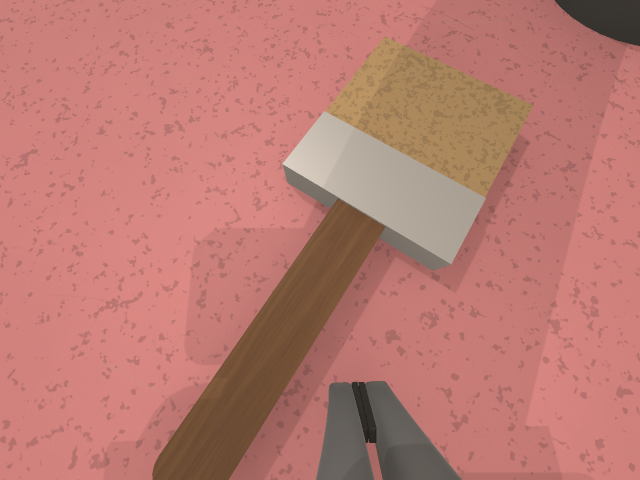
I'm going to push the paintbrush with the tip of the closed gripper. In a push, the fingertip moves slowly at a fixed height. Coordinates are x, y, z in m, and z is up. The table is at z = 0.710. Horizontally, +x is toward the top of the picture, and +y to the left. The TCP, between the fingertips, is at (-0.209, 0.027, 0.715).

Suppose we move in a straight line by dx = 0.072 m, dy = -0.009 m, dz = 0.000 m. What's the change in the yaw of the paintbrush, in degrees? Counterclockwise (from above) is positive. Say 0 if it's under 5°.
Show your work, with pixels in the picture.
The push goes from (357, 387) to (373, 170).
In the picture, it goes mostly up.
The center of mass is at (371, 198).
The push's line passes through the center of mass.
Pushing up, through the center of mass, slides it with almost no turn.
Answer: 0
